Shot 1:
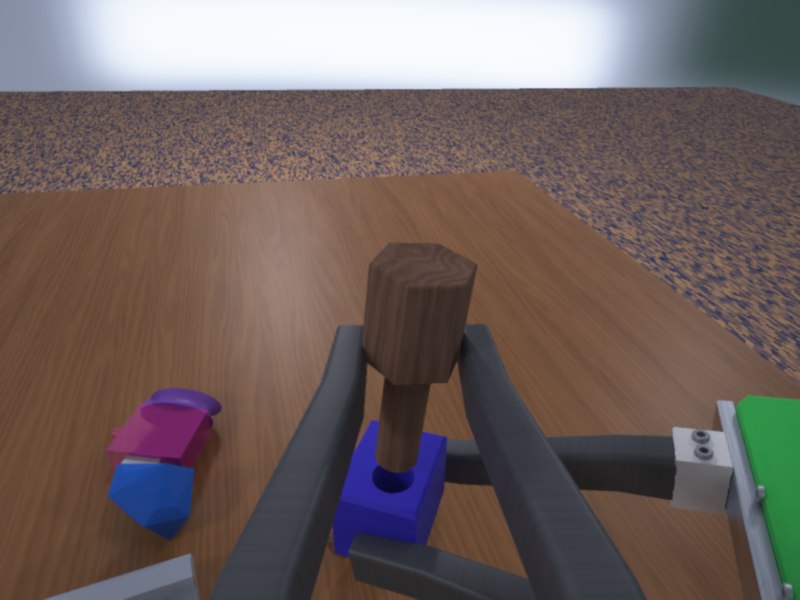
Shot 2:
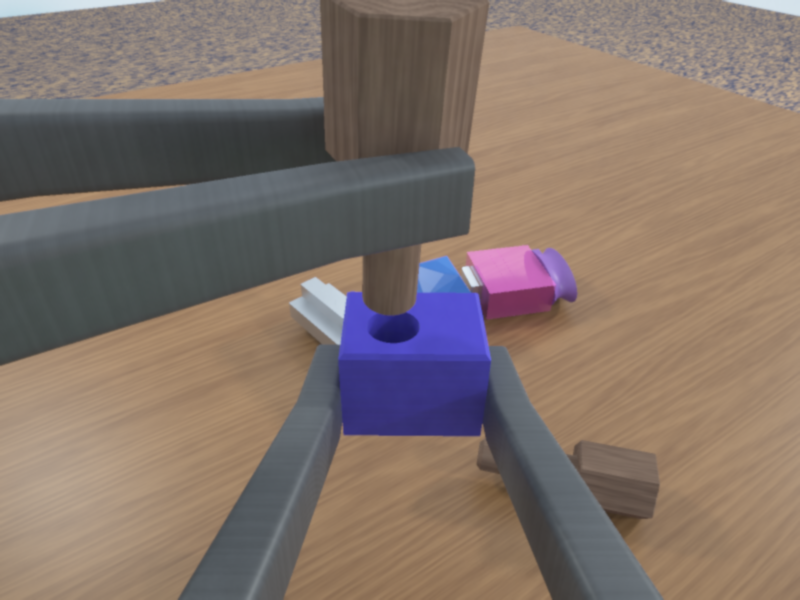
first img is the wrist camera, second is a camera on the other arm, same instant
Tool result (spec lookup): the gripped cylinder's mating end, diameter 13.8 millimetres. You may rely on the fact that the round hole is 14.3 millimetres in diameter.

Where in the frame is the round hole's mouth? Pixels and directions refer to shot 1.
(393,476)

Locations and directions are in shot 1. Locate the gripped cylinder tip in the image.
(395,460)

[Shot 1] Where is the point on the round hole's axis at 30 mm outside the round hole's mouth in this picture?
(392,406)

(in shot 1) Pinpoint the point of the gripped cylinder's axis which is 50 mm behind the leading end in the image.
(414,331)

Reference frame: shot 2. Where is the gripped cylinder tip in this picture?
(389,302)

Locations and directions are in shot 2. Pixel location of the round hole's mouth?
(393,326)

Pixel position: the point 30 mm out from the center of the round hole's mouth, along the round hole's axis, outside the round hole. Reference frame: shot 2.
(393,226)

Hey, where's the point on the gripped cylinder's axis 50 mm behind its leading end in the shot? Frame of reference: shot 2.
(398,114)

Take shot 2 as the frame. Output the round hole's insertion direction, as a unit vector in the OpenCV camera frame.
[-0.01, 0.81, 0.59]

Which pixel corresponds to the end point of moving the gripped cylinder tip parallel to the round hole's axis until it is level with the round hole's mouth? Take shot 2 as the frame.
(389,329)

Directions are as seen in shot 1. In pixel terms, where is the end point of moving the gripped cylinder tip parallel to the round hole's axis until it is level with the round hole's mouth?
(395,479)

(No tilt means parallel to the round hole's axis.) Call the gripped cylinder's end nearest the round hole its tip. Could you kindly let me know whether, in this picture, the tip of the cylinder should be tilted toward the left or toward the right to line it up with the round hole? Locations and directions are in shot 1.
The tip should be tilted toward the right.

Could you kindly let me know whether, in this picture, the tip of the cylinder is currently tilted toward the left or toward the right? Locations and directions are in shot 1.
The tip is tilted toward the left.

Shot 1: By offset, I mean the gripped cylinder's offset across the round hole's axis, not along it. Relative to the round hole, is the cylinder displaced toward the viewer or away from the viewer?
Toward the viewer

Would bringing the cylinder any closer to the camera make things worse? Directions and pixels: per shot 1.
Yes
